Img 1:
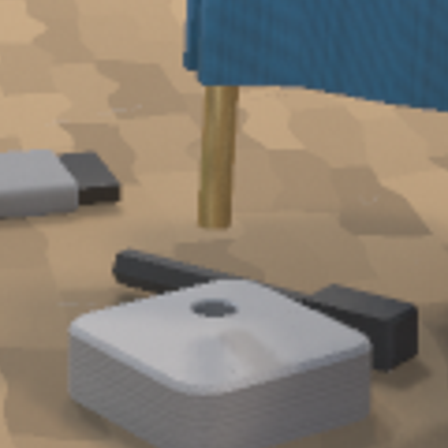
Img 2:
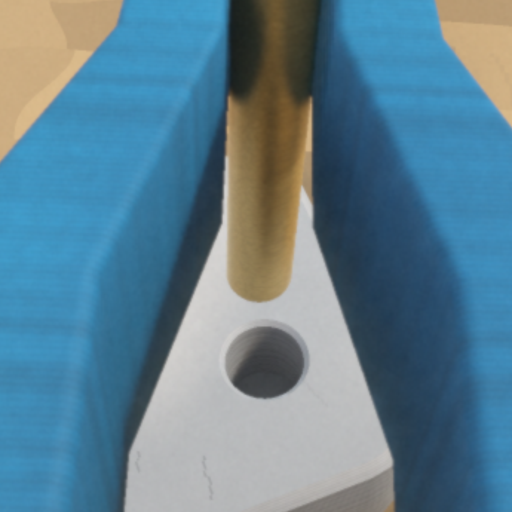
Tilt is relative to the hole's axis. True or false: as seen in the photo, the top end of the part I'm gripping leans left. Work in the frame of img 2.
False
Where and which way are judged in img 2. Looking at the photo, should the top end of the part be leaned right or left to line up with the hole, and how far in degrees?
Left, 1.8°
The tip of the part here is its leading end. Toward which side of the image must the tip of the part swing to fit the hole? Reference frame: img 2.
Right
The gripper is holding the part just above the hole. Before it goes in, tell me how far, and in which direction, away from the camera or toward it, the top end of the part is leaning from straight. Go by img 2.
3.9 degrees, toward the camera
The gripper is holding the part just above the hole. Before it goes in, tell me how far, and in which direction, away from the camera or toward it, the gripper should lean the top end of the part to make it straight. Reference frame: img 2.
3.9 degrees, away from the camera
